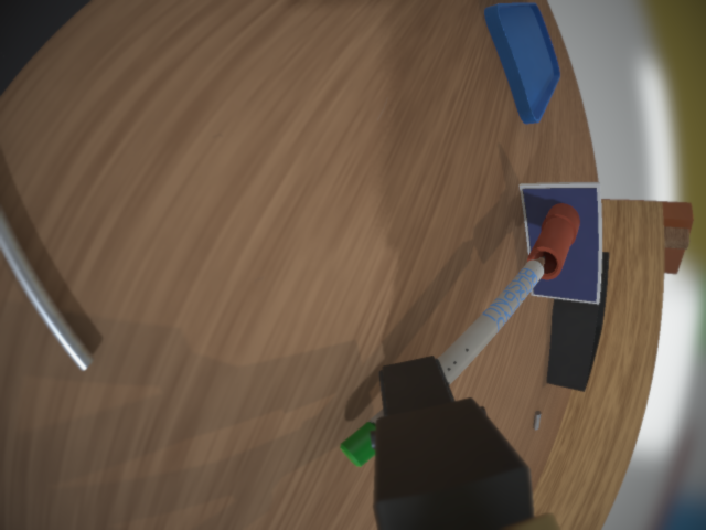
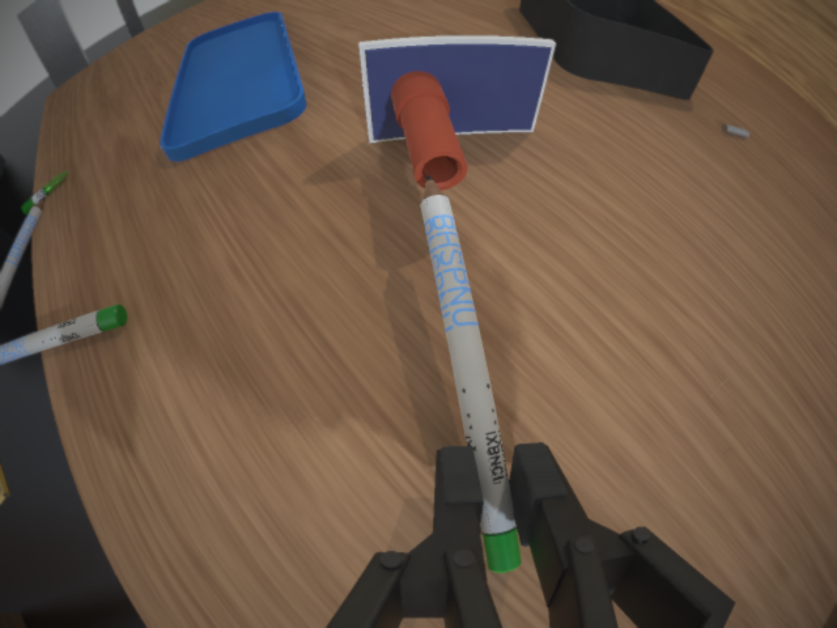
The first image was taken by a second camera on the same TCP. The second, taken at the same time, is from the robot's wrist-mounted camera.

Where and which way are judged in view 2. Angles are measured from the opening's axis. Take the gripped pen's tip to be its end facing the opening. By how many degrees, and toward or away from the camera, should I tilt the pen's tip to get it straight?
8.5 degrees, away from the camera.
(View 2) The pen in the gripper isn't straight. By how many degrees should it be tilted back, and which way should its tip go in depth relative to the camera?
8.5°, tip away from the camera
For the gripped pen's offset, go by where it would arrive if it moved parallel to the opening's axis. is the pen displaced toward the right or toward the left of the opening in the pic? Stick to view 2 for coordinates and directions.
toward the left
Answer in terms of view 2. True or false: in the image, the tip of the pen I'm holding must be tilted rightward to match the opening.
False
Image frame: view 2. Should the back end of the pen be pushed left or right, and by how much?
Right, 1.6°
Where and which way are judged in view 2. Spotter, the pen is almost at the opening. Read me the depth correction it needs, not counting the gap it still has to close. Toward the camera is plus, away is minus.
-2 mm
